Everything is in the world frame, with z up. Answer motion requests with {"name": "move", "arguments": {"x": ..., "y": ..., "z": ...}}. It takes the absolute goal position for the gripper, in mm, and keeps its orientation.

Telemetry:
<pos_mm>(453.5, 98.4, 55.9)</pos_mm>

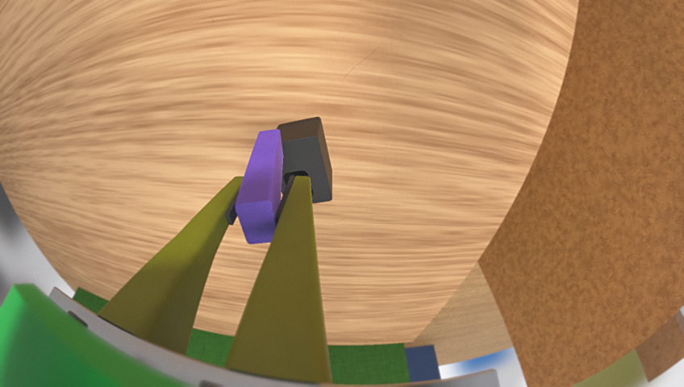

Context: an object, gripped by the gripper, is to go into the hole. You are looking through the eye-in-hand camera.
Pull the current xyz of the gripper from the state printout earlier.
(453.5, 98.4, 55.9)

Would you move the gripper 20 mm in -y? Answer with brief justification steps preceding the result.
Now at (453.5, 98.4, 55.9)
Move by (0.0, -20.0, 0.0)
x: 453.5 + 0.0 = 453.5
y: 98.4 - 20.0 = 78.4
z: 55.9 + 0.0 = 55.9
=> {"name": "move", "arguments": {"x": 453.5, "y": 78.4, "z": 55.9}}

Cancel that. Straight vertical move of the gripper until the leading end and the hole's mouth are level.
{"name": "move", "arguments": {"x": 453.5, "y": 98.4, "z": 34.7}}
